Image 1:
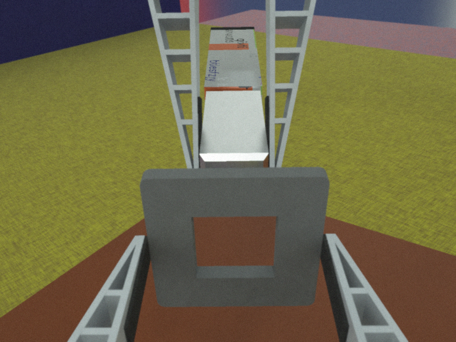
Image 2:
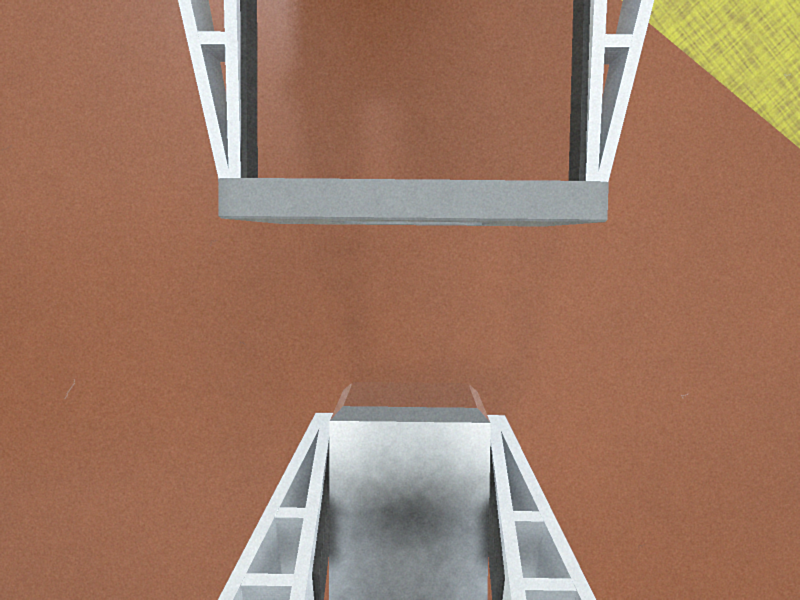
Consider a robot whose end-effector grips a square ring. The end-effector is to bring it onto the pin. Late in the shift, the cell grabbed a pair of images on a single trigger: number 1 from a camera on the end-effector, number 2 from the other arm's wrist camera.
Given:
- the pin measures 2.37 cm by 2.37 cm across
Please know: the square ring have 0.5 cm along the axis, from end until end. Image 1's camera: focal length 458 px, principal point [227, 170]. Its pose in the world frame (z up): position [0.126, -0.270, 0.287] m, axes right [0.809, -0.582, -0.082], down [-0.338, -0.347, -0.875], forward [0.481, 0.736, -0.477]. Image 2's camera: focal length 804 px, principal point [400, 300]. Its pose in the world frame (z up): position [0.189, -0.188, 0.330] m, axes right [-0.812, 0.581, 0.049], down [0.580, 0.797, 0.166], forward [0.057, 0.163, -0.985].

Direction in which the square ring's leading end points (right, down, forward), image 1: [0.00, -0.55, 0.83]
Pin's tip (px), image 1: [234, 184]
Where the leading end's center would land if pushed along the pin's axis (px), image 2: [410, 393]
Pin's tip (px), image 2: [410, 393]
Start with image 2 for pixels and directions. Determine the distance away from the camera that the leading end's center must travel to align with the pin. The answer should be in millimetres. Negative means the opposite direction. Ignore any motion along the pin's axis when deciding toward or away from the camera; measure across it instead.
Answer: 0.0
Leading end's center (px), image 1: [235, 237]
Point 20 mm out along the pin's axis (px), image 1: [234, 221]
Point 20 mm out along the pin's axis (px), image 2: [411, 270]
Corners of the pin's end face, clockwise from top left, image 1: [204, 161], [263, 160], [262, 206], [207, 207]
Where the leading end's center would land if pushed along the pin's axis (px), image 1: [234, 184]
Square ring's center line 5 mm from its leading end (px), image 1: [235, 248]
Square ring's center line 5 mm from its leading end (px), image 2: [412, 191]
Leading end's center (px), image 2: [412, 223]
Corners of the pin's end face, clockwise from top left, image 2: [352, 381], [468, 383], [477, 407], [343, 406]
